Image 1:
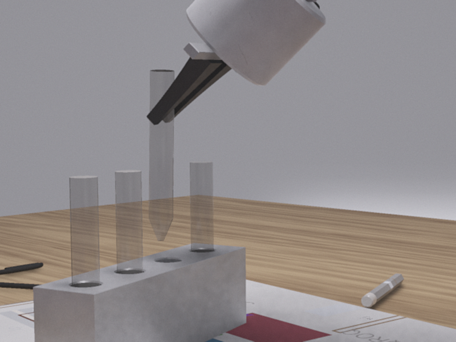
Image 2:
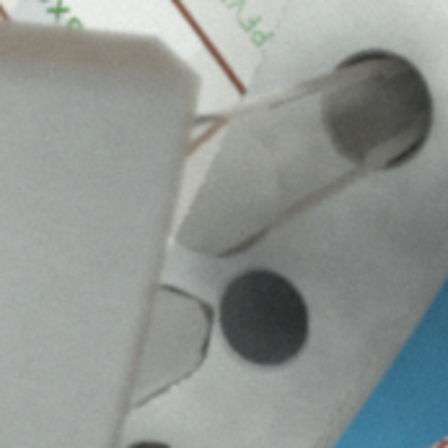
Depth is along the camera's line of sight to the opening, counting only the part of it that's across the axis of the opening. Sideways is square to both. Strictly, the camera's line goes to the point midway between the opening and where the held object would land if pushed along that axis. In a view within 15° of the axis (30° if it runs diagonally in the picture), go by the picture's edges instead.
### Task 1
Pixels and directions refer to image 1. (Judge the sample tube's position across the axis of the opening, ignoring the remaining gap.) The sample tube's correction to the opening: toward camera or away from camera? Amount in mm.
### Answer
Toward camera, 5 mm.
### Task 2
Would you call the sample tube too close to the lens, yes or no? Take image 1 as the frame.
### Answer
No
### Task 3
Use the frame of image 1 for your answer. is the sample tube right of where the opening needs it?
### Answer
no
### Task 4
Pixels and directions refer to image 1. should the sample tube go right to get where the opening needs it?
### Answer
yes
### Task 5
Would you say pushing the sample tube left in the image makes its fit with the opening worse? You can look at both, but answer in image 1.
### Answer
Yes
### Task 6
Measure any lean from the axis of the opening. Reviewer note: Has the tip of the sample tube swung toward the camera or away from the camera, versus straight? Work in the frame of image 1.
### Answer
The tip has swung 4° toward the camera.
